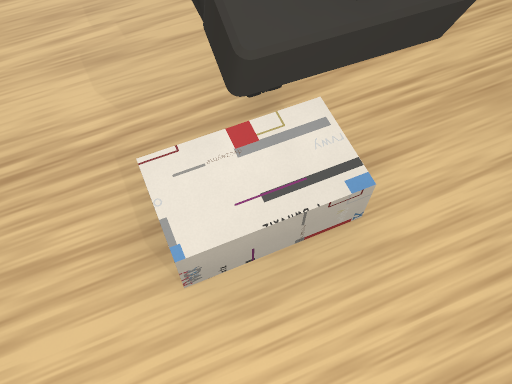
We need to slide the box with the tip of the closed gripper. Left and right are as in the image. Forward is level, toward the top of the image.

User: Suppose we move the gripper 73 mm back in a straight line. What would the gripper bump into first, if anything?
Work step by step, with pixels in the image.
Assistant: Path of the gripper's tip: [259, 82] to [261, 210]
Height above the table: 6 mm to 6 mm
After 33 mm, a finger hits the box at [290, 107].
Answer: The box
